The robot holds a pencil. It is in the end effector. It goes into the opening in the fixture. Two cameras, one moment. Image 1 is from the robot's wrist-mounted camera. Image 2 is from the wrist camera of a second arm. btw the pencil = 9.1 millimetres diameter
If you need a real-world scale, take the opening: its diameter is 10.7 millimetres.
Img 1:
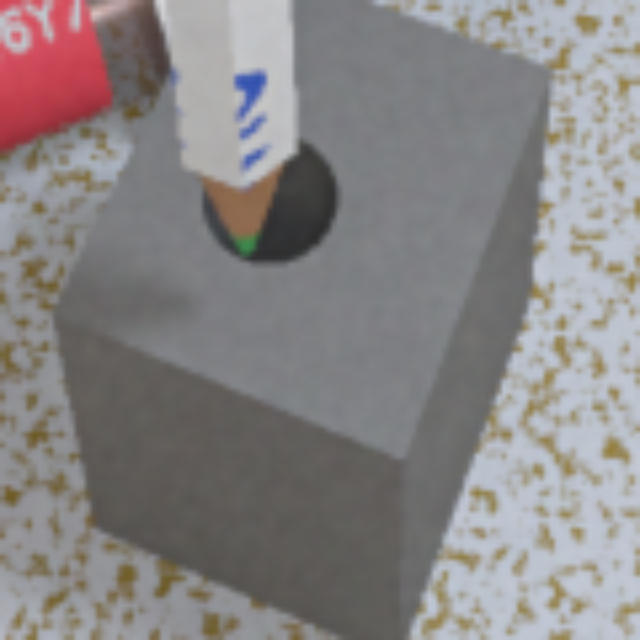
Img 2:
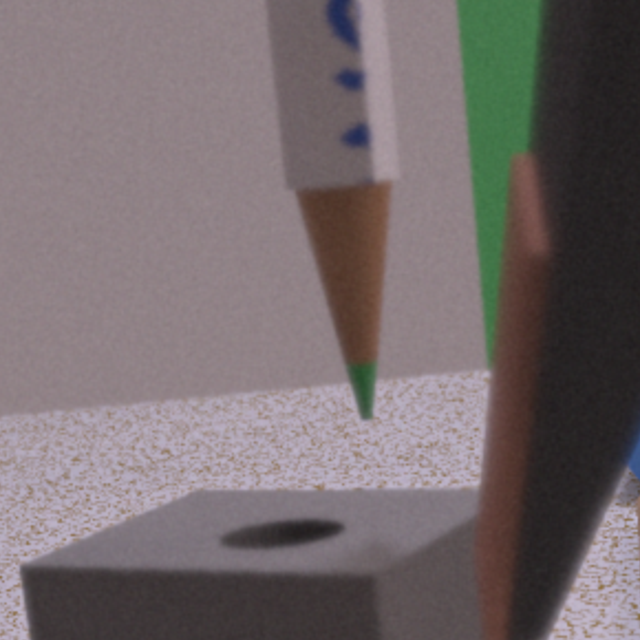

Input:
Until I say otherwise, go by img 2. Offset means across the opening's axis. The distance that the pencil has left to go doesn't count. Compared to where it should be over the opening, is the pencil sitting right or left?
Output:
right

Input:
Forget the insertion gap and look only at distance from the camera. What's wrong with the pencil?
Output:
Too close to the camera.

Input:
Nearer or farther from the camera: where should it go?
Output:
farther

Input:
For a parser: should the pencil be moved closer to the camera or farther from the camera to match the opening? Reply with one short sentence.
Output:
It should be moved farther from the camera.
